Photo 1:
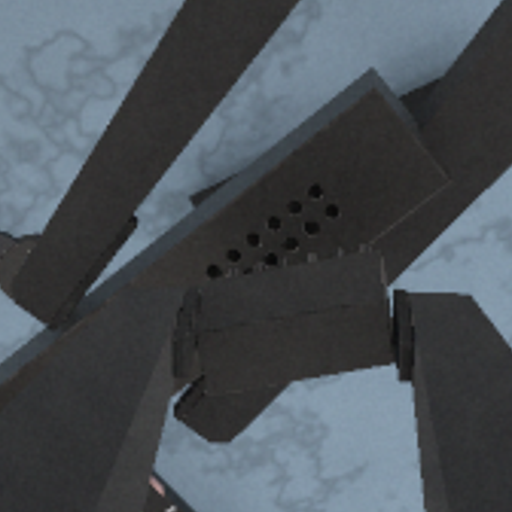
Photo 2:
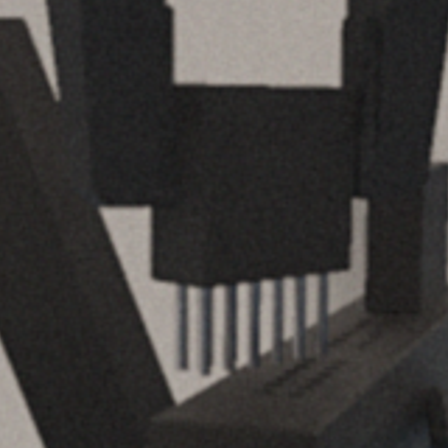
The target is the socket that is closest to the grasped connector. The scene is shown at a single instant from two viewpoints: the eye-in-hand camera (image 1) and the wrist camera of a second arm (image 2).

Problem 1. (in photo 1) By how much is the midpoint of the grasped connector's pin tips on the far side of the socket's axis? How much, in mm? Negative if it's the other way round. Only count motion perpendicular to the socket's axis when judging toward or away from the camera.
3
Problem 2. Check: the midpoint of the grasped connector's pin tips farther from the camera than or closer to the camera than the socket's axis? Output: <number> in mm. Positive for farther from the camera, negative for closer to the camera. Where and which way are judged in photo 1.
3
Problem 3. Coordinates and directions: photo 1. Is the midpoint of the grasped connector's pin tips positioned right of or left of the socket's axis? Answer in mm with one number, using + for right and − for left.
4
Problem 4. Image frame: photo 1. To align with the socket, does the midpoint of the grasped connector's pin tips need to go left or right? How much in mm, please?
Left, 4 mm
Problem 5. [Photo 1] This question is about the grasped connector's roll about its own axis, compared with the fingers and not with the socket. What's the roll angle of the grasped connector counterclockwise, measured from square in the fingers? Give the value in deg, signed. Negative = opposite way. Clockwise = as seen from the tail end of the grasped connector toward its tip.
12
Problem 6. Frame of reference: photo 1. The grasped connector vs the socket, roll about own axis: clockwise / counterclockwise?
Clockwise
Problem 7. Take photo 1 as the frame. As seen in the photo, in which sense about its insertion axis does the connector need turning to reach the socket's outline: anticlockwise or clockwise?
anticlockwise
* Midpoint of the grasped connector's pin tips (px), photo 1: [301, 273]
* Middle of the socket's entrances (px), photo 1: [272, 242]
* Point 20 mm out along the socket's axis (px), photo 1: [265, 288]
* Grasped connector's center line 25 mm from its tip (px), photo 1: [296, 336]
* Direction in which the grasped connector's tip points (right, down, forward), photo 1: [0.02, -0.29, 0.96]
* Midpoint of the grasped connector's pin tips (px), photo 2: [254, 361]
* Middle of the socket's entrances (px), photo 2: [303, 376]
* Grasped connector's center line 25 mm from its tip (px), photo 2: [255, 126]
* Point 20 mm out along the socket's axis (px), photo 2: [305, 189]
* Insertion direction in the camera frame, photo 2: [-0.02, 0.98, 0.19]
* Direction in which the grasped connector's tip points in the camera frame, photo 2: [-0.02, 0.98, 0.19]
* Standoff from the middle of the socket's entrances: 1 mm
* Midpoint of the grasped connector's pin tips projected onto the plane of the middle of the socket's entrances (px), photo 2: [254, 374]
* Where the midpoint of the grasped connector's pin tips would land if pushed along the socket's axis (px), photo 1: [301, 269]
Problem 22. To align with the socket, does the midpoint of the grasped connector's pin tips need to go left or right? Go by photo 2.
Right
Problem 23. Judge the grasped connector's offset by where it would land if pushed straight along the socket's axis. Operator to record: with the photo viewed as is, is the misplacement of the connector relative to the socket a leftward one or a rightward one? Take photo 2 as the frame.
Leftward
